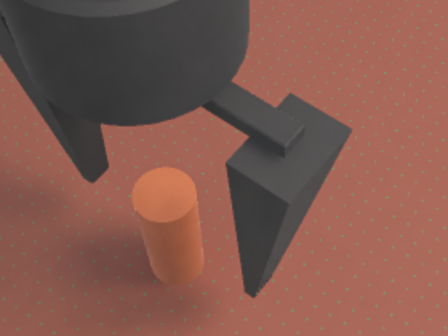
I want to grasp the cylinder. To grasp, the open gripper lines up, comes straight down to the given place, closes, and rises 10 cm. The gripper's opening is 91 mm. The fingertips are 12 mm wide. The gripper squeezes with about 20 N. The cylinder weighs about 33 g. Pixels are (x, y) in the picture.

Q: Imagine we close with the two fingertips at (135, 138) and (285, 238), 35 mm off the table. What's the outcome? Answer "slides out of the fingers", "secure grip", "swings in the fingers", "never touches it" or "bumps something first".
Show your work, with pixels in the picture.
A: Way in: clear.
Between the pads: nothing. They close 8 mm to the side of it.
Answer: never touches it
